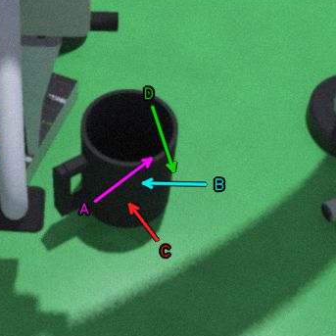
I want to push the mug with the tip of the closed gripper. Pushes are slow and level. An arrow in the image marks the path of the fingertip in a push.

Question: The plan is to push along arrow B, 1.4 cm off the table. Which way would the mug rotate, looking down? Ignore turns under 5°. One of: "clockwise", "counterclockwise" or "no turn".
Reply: no turn

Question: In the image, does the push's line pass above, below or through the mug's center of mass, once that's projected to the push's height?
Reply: Through it

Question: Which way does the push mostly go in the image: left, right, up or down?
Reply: left
